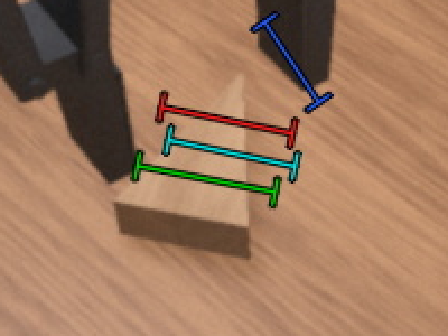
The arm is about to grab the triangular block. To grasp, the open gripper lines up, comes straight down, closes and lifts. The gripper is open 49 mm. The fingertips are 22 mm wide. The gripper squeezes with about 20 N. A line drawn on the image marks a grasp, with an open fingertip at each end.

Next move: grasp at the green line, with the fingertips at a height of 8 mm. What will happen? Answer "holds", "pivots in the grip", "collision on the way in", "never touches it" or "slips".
holds
